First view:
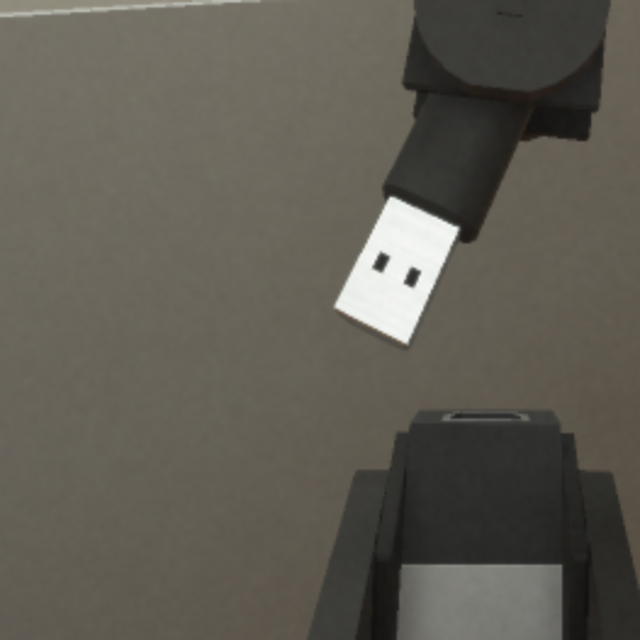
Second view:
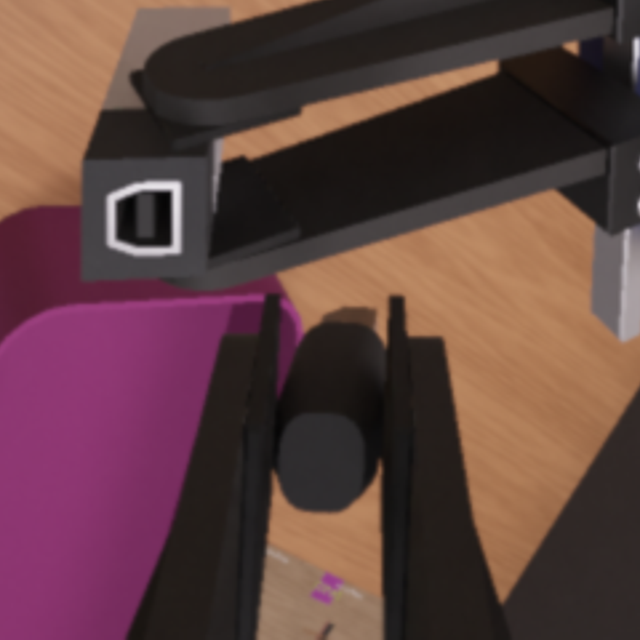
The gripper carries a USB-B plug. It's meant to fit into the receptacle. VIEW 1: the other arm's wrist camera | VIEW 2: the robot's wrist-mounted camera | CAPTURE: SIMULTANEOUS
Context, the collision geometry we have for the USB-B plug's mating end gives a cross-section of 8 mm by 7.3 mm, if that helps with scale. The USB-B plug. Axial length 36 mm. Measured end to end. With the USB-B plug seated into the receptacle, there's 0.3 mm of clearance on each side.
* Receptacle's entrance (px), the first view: [485, 416]
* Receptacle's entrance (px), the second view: [144, 218]
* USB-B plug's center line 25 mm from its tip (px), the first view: [478, 109]
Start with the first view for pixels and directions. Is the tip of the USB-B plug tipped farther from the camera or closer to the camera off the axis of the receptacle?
Closer
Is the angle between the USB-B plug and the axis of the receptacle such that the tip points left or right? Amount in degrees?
Left, 23°
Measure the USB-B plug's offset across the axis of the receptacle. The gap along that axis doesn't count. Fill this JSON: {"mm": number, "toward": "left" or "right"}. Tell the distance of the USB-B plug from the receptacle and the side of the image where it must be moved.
{"mm": 12.9, "toward": "right"}
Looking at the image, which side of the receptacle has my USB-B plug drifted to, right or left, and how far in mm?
Left, 12.9 mm
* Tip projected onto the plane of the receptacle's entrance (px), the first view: [364, 446]
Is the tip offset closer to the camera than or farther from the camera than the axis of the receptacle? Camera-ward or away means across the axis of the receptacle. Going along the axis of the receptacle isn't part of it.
Closer
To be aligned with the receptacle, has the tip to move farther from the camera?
Yes
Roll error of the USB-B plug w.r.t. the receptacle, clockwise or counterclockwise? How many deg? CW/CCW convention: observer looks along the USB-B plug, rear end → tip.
Clockwise, 2°
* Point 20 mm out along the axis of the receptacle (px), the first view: [490, 240]
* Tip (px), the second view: [348, 340]
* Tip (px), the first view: [373, 333]
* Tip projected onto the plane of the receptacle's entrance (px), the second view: [345, 288]
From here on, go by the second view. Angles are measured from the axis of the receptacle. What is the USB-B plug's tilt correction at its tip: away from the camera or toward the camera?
The tip needs 23° toward the camera.
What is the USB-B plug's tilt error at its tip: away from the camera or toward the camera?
The tip is off by 23° away from the camera.
